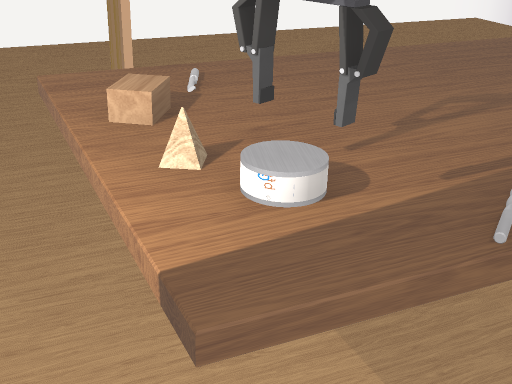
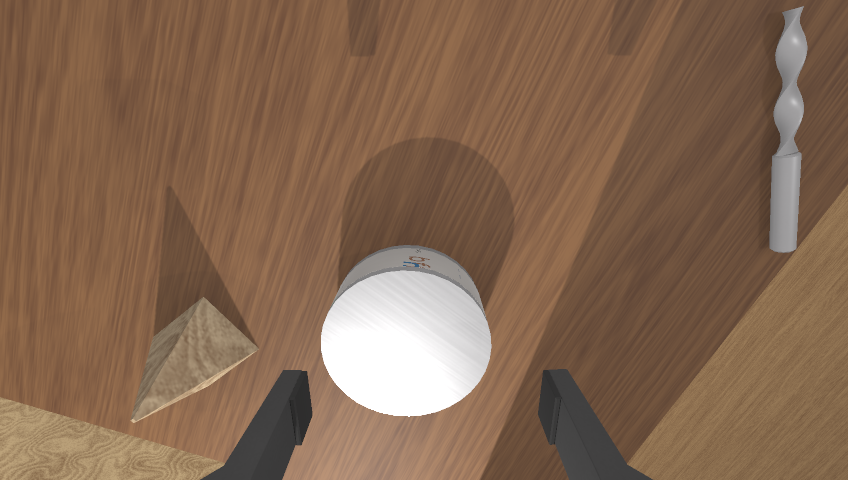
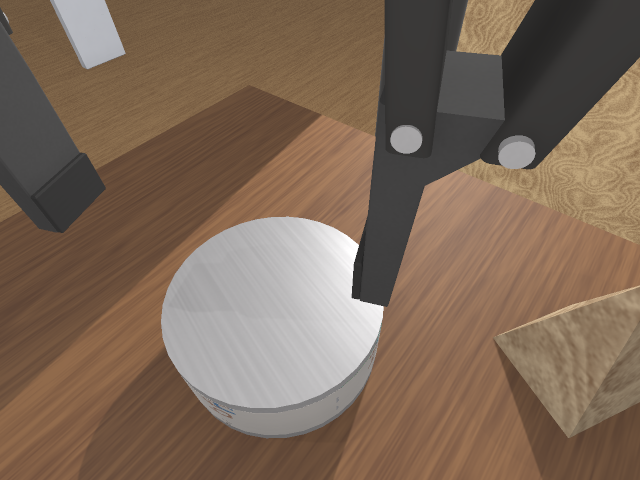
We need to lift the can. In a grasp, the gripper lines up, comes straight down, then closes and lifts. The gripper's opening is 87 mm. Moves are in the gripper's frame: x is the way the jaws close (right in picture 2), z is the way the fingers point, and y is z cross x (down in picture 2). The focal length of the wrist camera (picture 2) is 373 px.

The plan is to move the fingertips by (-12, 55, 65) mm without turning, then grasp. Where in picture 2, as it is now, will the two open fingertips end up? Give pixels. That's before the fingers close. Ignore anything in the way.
(330, 389) and (477, 389)

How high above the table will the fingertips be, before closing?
13 mm

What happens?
A finger catches its edge, and pushes it aside.

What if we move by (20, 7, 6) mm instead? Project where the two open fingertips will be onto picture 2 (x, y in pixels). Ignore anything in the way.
(366, 396) and (583, 395)

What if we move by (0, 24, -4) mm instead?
(313, 451) and (537, 451)

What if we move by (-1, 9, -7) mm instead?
(305, 426) and (541, 425)
